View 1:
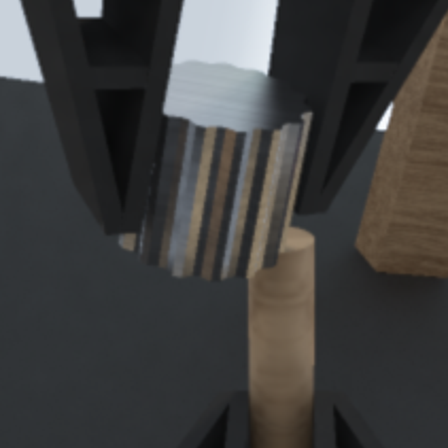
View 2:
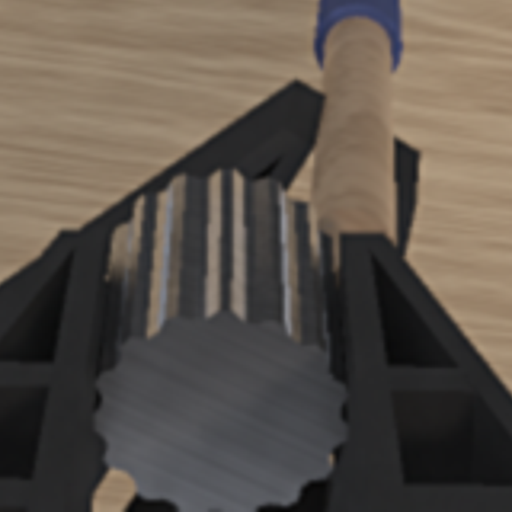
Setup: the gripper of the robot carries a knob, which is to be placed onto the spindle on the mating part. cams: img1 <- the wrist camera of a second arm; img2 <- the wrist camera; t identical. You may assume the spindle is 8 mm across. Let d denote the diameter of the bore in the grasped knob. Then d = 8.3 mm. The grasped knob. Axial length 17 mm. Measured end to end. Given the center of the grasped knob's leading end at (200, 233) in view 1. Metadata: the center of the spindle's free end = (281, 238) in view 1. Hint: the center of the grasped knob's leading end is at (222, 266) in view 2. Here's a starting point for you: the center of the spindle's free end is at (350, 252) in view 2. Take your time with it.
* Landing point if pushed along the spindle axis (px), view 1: (200, 257)
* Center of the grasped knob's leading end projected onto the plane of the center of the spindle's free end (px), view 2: (226, 250)
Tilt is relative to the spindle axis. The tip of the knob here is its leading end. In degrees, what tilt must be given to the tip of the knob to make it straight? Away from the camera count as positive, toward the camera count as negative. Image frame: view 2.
+11°
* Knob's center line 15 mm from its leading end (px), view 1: (220, 113)
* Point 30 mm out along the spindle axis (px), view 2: (342, 457)
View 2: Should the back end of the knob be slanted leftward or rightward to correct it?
It should be slanted leftward.
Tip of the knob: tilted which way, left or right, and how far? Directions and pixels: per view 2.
6° to the left
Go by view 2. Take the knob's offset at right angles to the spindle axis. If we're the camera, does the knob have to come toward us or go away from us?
toward us
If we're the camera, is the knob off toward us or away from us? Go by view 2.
away from us
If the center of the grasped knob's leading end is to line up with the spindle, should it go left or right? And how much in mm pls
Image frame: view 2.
Right, 10.7 mm
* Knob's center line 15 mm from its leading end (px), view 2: (220, 393)
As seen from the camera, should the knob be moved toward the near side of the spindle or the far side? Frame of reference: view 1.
far
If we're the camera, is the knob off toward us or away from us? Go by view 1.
toward us
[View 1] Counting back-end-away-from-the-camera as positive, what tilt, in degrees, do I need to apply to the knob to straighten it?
8 degrees
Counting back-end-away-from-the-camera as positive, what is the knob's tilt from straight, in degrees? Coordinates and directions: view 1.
-8 degrees
